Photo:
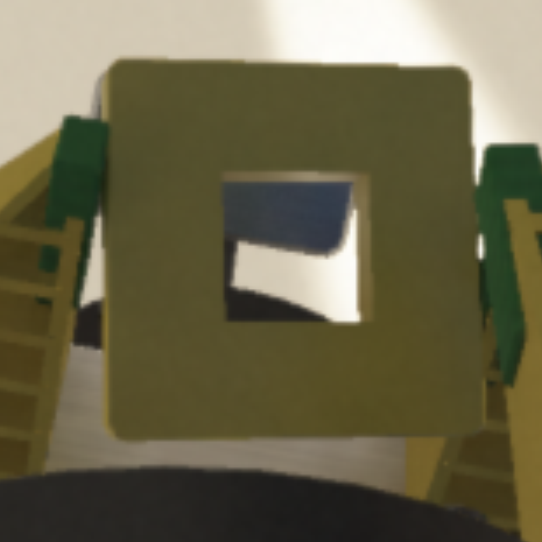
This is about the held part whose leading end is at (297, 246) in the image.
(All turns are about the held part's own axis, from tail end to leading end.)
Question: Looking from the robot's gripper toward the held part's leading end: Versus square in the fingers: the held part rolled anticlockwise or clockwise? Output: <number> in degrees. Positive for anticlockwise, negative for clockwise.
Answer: -11.2
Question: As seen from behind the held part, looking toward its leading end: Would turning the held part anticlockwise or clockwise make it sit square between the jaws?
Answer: Anticlockwise
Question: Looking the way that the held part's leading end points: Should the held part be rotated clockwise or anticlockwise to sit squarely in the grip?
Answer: Anticlockwise
